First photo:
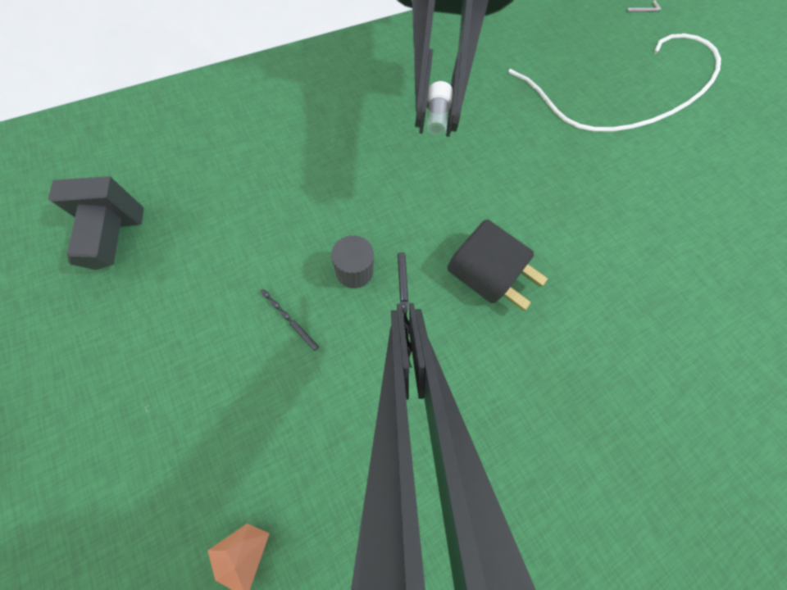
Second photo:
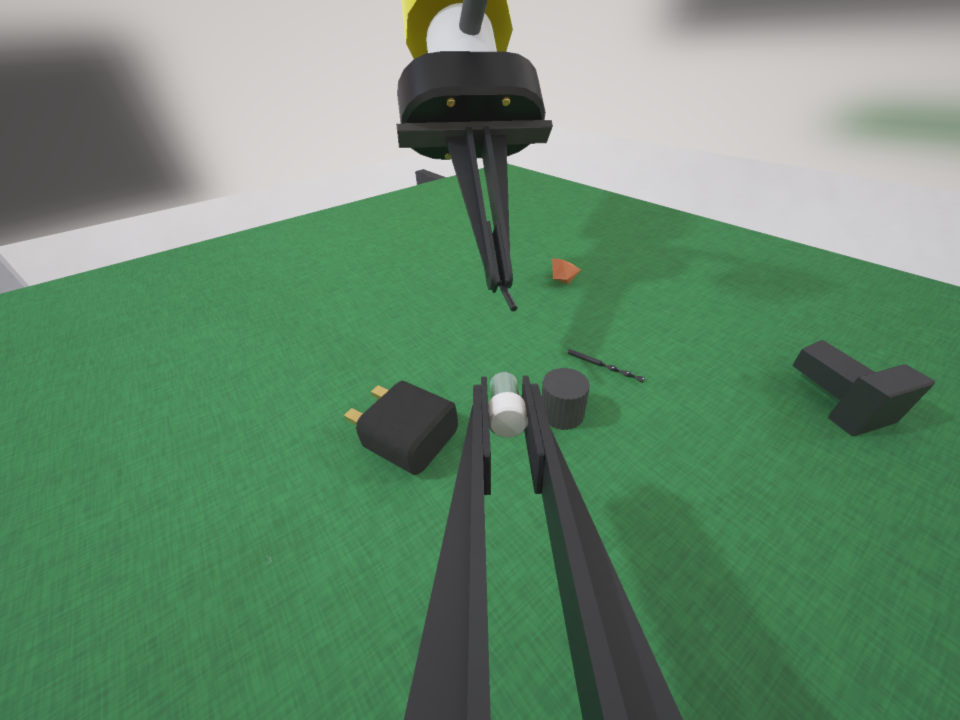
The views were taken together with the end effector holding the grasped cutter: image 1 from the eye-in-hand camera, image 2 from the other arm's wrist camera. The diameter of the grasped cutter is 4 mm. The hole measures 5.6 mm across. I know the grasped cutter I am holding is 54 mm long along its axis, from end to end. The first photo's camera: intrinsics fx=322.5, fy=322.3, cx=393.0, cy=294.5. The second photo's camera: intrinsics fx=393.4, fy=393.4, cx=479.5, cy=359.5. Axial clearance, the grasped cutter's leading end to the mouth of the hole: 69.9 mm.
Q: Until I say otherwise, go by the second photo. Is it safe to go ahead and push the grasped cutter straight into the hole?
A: No. Swing the grasped cutter's back end 9° right and 6° to the far side, pivoting on its leading end. Shift the grasped cutter 0.0100 m left and 0.0024 m to the near side. Then guide it straight in.
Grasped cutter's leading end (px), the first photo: (401, 253)
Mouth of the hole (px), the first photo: (436, 129)
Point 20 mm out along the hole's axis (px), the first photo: (432, 163)
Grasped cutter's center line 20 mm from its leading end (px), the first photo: (403, 293)
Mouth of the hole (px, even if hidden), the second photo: (503, 382)
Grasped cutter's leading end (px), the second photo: (514, 308)
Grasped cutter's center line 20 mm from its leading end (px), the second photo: (505, 292)
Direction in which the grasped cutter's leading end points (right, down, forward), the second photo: [0.18, 0.58, -0.80]
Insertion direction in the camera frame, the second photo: [0.01, 0.52, -0.85]
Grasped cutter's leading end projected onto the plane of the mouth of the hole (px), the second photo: (530, 383)
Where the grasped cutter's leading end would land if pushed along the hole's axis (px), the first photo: (416, 127)
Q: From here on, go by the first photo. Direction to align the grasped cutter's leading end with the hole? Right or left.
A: Right
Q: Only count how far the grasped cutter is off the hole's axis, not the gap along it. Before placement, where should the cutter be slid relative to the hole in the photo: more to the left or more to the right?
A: It should be slid more to the right.
